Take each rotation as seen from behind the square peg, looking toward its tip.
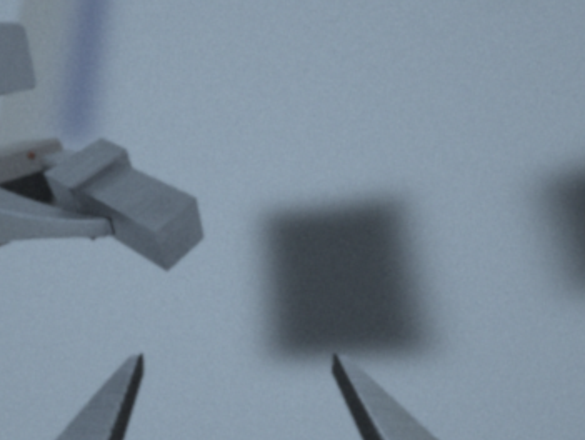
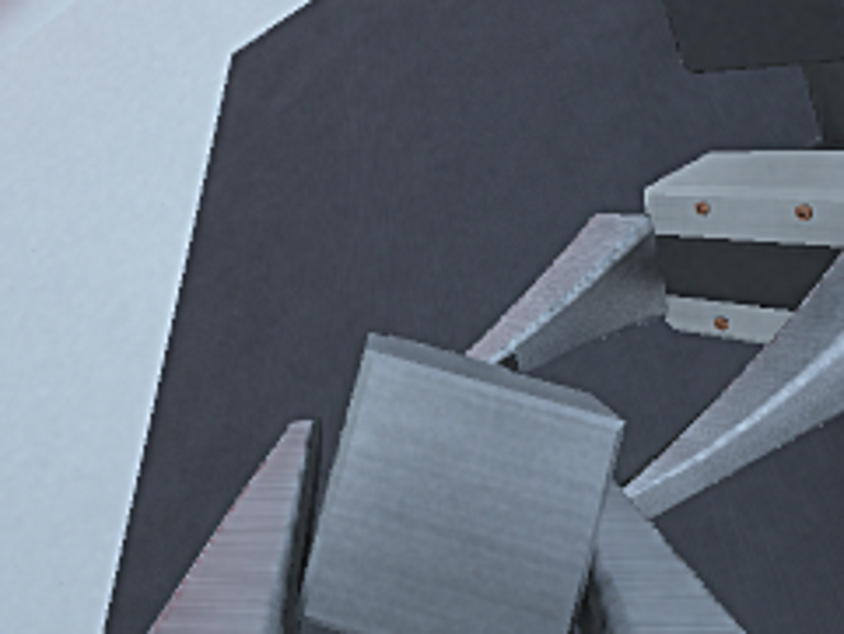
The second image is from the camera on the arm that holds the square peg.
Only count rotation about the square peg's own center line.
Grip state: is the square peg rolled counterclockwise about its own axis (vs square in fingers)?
No
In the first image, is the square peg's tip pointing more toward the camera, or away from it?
Toward
